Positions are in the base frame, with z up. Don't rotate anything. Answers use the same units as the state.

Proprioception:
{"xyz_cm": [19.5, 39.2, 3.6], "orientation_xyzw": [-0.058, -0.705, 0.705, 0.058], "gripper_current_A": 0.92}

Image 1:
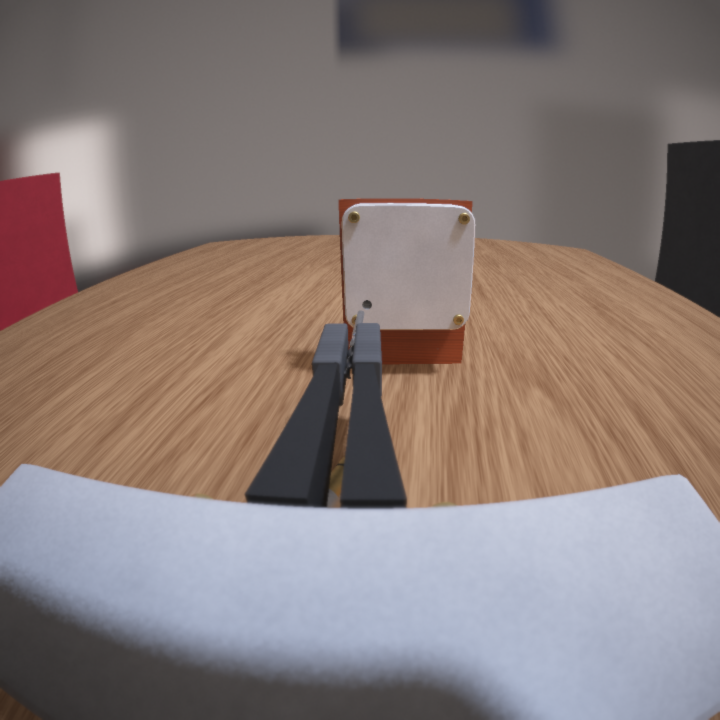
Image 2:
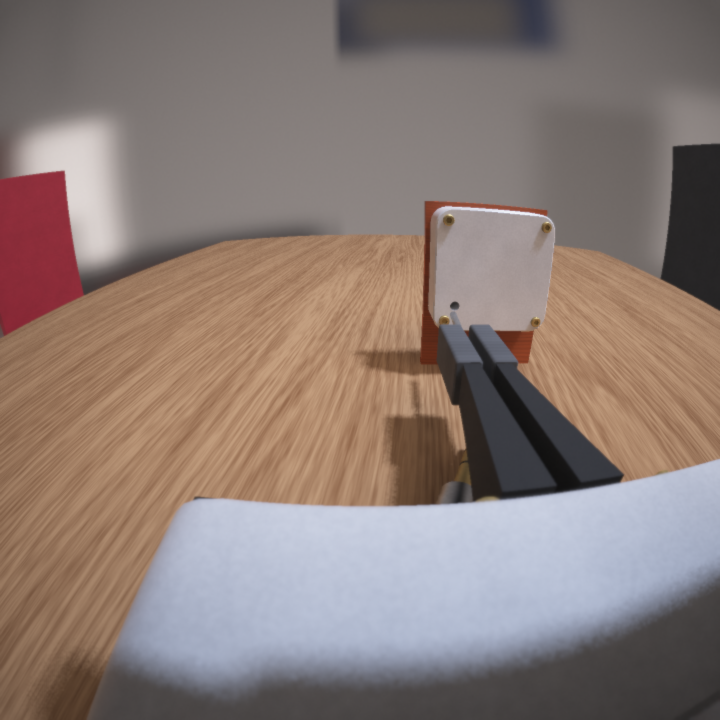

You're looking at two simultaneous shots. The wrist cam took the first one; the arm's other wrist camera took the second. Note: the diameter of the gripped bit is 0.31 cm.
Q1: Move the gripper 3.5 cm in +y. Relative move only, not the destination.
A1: [0.0, 3.5, 0.0]

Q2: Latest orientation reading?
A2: [-0.058, -0.705, 0.705, 0.058]
